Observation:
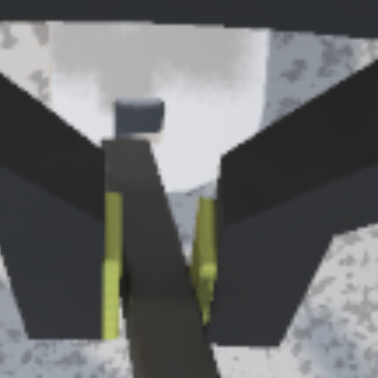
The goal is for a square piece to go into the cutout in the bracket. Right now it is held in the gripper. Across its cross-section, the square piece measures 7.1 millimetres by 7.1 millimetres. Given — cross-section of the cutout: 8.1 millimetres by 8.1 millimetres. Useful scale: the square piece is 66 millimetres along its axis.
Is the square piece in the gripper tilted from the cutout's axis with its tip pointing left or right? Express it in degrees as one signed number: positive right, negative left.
-4.7

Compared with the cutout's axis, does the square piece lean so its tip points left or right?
Left

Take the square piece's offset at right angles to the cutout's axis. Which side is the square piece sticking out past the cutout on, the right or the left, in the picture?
left

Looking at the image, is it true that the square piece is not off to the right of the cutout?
Yes

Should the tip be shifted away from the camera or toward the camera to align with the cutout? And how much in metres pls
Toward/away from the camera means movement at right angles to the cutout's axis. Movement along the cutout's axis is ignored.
Away, 0.001 m

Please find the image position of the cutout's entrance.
(139, 120)

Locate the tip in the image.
(124, 160)

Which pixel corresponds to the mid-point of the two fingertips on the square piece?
(153, 308)

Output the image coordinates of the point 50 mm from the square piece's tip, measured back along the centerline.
(164, 331)

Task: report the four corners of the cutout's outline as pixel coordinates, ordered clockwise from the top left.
(114, 96), (165, 98), (164, 145), (113, 143)

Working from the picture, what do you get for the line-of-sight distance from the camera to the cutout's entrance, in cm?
17.6 cm

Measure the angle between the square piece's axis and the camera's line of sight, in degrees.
21.2 degrees

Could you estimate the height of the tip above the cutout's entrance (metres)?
0.022 m

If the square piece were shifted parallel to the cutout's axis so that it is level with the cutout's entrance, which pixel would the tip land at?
(123, 114)

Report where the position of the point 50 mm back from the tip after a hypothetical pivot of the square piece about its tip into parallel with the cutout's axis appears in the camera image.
(124, 329)

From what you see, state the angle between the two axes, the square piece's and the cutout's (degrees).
4.7 degrees
